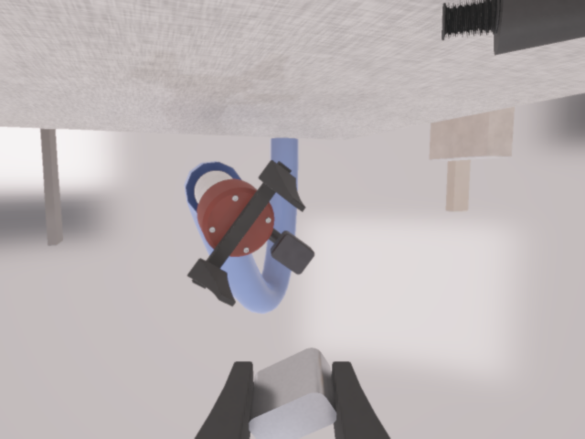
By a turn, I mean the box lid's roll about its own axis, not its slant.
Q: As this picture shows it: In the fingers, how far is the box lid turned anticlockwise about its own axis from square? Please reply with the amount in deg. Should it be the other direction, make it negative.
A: 30
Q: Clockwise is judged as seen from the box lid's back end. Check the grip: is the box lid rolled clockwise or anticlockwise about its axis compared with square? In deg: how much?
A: Anticlockwise, 30°
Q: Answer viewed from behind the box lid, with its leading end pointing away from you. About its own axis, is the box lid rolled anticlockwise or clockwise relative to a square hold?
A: Anticlockwise
